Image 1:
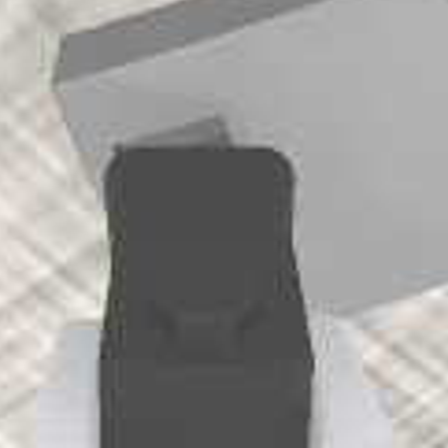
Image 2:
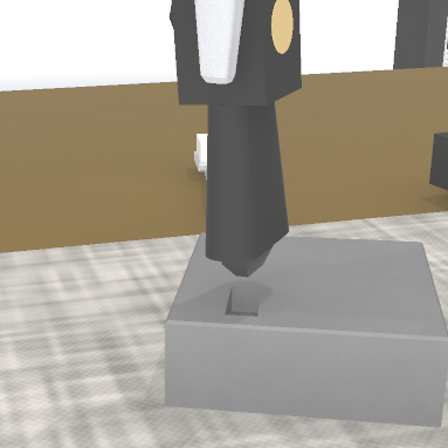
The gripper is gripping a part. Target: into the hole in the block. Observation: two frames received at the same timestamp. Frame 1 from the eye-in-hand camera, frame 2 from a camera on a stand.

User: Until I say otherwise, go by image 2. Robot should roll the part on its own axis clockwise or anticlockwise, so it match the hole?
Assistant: anticlockwise
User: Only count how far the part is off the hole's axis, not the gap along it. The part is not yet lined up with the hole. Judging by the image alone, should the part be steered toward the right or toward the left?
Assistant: Toward the left
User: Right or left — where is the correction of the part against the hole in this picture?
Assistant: Left
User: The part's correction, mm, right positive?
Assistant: -1 mm
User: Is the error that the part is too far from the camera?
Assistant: Yes
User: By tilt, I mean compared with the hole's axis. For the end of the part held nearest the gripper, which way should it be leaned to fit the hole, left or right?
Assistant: right
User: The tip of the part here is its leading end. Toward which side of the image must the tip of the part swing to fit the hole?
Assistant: Left
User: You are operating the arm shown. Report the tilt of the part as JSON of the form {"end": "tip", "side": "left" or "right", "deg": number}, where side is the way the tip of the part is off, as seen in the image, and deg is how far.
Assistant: {"end": "tip", "side": "right", "deg": 4}
